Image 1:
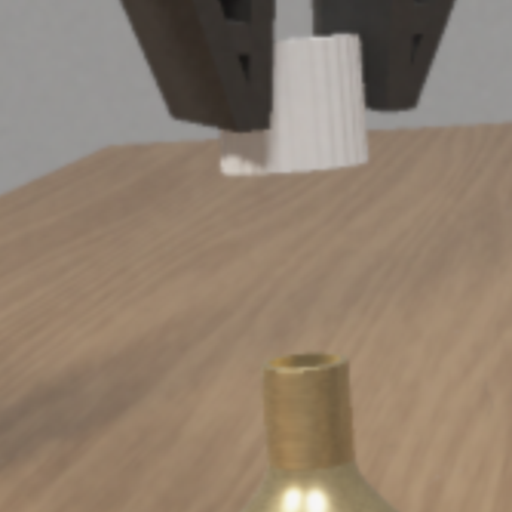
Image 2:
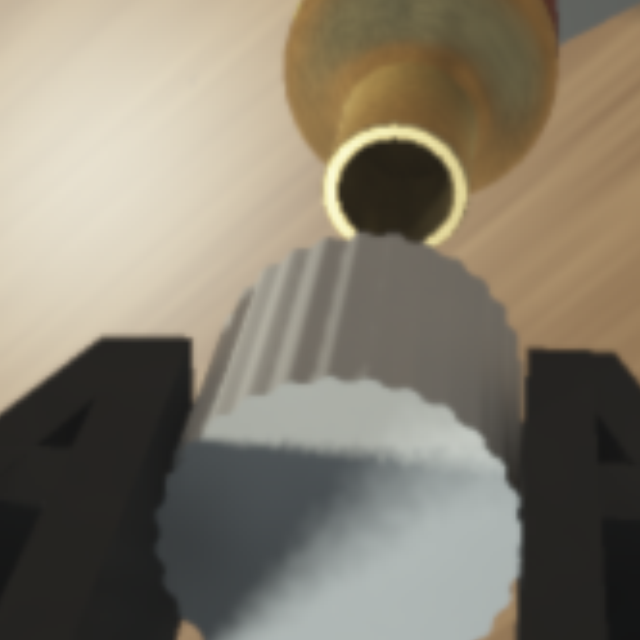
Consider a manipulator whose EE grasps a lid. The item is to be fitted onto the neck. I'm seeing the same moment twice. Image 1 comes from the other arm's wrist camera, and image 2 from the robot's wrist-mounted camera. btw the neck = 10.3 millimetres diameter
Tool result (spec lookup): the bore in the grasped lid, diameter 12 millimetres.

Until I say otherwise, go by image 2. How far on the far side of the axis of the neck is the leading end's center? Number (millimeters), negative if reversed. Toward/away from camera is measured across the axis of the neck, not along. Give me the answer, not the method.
-0.2
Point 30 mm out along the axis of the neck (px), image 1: (285, 101)
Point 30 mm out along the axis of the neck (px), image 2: (339, 457)
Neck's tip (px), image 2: (395, 192)
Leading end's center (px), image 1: (295, 166)
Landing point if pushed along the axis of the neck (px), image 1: (308, 359)
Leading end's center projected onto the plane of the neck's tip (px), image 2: (405, 192)
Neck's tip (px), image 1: (304, 360)
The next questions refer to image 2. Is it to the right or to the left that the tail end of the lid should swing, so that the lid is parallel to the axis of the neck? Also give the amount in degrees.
1° left
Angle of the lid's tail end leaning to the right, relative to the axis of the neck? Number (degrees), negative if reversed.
+1
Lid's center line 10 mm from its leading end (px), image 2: (350, 482)
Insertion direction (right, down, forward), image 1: [0.07, 0.99, 0.09]
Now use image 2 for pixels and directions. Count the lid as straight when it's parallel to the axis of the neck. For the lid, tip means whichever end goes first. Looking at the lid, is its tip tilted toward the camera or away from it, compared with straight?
away
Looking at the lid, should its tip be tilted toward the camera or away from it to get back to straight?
toward
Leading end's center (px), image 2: (370, 373)
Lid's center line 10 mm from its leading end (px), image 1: (288, 79)
